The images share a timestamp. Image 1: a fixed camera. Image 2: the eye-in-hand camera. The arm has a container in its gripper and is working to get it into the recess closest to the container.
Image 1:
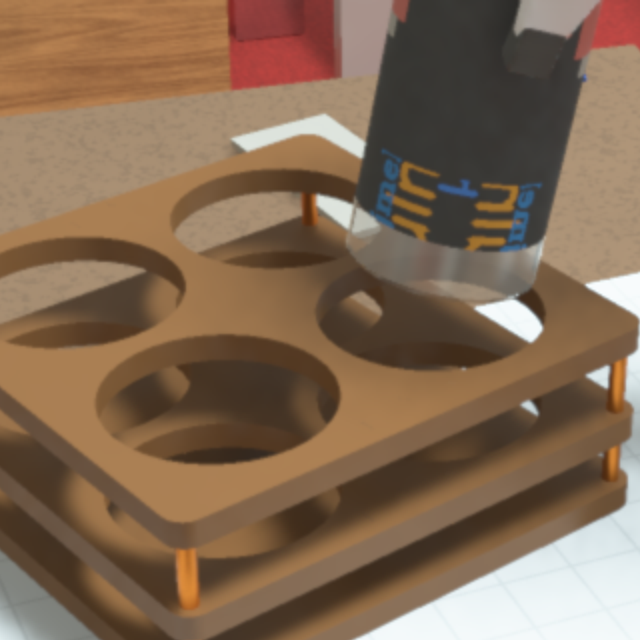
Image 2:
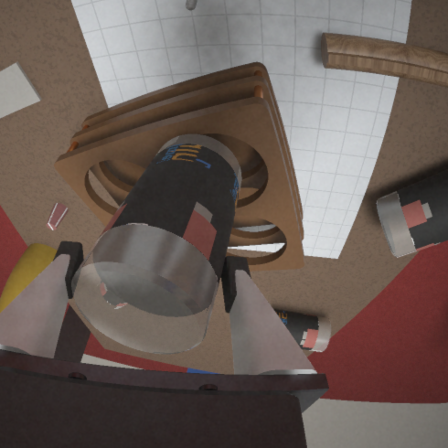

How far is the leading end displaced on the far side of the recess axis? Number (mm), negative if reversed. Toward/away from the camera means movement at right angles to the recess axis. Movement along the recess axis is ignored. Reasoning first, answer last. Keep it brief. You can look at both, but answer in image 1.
Image 1: leading end at [439, 265], recess at [430, 311]
Image 2: leading end at [197, 173], recess at [217, 175]
Let g be the gap along the axis, d the offset away from image 1's camera, and s the offset to the right in image 1
s ≈ 2.2 mm
In image 1 it looks 12.4 mm out along the axis: 0.87 g + 0.5 d = 12.4
In image 2 it looks -11.6 mm across the axis (right is positive): -0.97 d + 0.23 s = -11.6
Solving: g = 7.1 mm, d = 12.5 mm
Final answer: +12.5

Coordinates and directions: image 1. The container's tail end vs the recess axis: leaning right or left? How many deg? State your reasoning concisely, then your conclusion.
Leading end at [439, 265]
50 mm back along its center line: [478, 88]
If it were straight, that would be at [441, 92]
The difference has a component of 36.3 px right
At about 3.87 px/mm, that's 36.3 / 3.87 = 9.4 mm
Its tail end leans asin(9.4 / 50) = 11° that way, so its leading end points left
Final answer: Right, 11°

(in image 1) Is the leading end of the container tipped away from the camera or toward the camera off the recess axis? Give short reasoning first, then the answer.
If it were straight, the container would be seen about 61° from end-on
It's seen about 69° from end-on
Its tail end leans 69 - 61 = 8° away from the camera, so its leading end points toward the camera
Final answer: Toward
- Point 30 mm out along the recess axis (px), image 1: [431, 210]
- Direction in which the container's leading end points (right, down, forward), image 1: [-0.20, 0.85, 0.49]
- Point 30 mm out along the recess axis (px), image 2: [210, 211]
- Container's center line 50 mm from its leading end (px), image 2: [174, 225]
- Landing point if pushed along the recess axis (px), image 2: [199, 165]
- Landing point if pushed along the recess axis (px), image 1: [438, 288]

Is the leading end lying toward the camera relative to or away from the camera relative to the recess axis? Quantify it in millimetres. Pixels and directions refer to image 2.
Toward, 4.5 mm

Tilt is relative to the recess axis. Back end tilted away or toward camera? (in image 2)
toward

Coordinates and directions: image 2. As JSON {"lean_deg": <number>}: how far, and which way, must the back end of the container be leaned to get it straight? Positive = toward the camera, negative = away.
{"lean_deg": -12}
